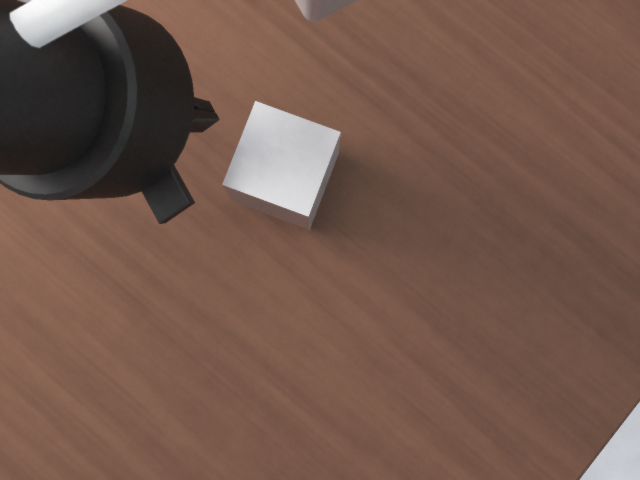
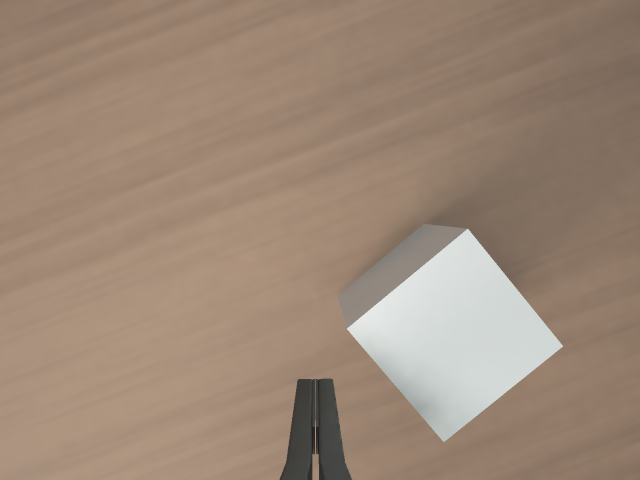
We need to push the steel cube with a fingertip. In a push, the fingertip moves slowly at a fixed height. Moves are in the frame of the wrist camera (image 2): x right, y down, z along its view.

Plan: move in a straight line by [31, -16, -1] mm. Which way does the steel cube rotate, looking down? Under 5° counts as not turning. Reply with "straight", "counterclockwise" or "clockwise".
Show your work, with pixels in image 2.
The push goes from [315, 392] to [405, 346].
In image 2, it goes mostly right.
The center of mass is at [432, 316]. Projected to the push's height, it's at [441, 324].
The push's line passes through the center of mass.
Pushing right, through the center of mass, slides it with almost no turn.
Answer: straight

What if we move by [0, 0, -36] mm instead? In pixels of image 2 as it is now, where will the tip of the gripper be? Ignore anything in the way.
[313, 448]

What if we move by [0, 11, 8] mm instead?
[315, 415]
